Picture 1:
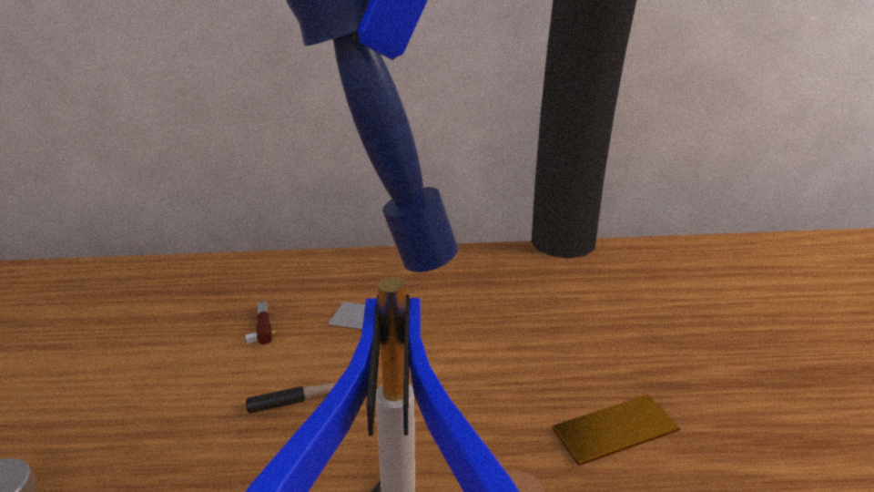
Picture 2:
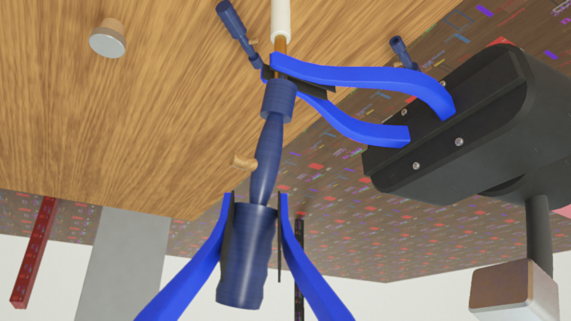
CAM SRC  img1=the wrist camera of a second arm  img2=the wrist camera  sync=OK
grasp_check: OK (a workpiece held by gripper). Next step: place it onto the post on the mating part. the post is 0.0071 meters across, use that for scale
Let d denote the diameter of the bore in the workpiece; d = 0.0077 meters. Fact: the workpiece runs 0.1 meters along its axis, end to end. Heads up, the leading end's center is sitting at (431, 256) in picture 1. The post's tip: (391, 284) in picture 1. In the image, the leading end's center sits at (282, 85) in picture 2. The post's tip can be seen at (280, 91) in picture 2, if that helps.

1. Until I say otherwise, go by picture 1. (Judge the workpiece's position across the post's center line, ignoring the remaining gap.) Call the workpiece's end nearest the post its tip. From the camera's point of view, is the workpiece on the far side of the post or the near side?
The far side

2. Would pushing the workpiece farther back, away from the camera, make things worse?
Yes

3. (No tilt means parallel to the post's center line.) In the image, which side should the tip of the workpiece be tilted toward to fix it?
Left

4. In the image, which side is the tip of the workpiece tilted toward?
Right

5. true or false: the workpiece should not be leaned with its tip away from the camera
false

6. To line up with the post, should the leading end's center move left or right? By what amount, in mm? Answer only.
left, 10.5 mm

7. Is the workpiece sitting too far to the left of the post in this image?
No
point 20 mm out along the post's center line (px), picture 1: (389, 215)
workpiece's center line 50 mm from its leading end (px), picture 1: (362, 71)
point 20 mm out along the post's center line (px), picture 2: (280, 123)
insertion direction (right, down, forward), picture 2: [0.00, -0.87, 0.50]
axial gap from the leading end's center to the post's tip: 5.6 mm
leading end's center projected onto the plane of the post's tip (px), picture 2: (282, 76)
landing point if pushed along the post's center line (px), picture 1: (431, 274)

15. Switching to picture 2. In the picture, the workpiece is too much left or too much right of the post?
Too much right

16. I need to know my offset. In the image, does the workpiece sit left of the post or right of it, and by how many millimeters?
Right of it, 0.9 mm
